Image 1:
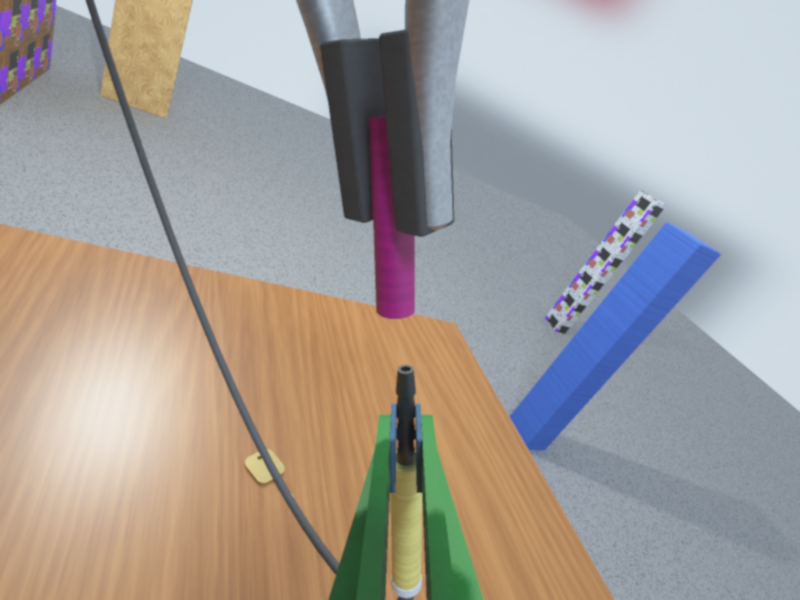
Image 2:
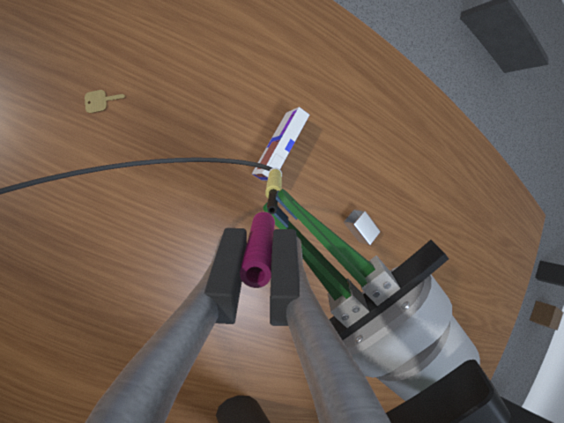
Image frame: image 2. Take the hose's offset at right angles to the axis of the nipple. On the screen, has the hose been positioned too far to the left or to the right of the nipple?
It has been positioned too far to the left.
